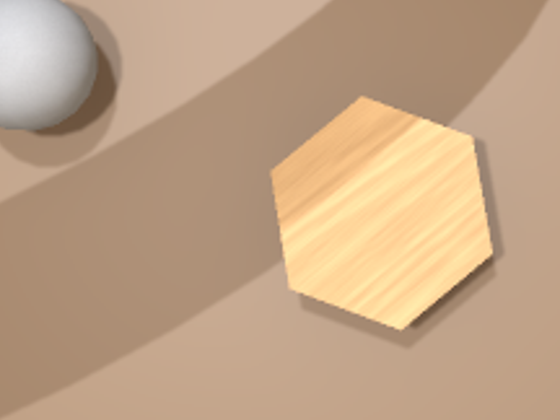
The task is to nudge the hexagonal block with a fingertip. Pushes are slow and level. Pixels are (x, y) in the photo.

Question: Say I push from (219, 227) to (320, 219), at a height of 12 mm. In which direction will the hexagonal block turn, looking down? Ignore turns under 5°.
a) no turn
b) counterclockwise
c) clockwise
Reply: a

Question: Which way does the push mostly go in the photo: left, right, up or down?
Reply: right
